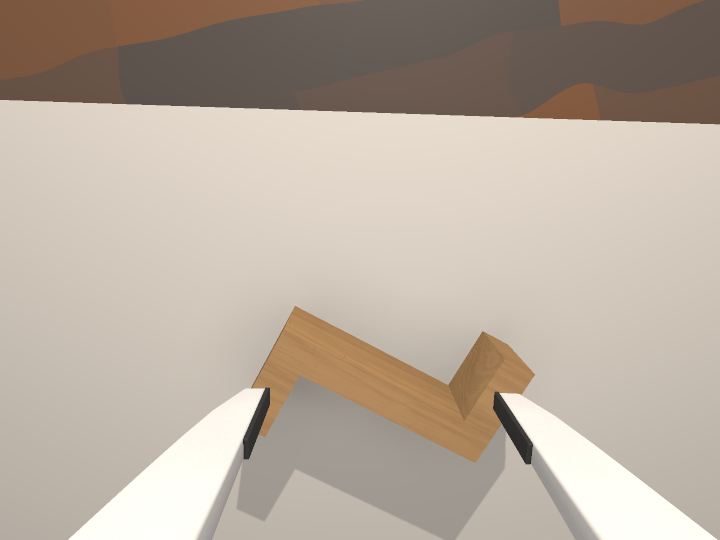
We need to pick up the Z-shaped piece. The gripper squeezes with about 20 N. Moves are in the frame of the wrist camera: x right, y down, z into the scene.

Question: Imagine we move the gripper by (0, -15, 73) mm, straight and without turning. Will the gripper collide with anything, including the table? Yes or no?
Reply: Yes

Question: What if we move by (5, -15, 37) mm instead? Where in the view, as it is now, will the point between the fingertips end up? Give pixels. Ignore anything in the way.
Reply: (388, 337)
